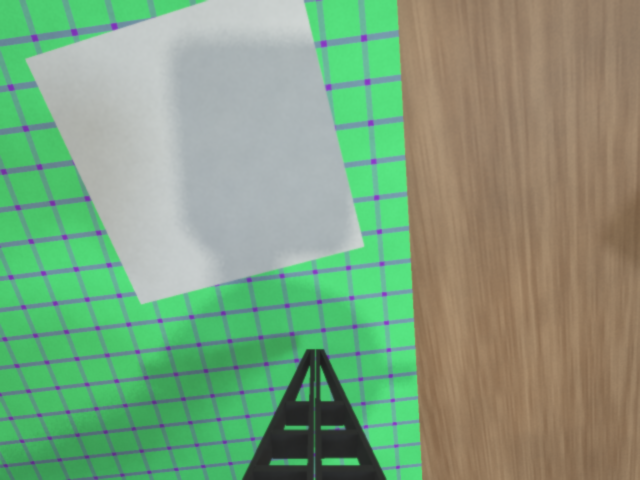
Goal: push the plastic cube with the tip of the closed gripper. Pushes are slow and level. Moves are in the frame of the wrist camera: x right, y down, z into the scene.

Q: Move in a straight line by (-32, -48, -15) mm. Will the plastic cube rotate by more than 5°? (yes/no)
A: yes

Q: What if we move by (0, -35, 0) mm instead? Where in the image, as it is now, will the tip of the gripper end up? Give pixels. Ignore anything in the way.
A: (315, 259)

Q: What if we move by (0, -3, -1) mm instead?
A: (315, 350)

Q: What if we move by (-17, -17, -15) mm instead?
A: (262, 320)

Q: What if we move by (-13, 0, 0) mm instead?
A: (279, 356)
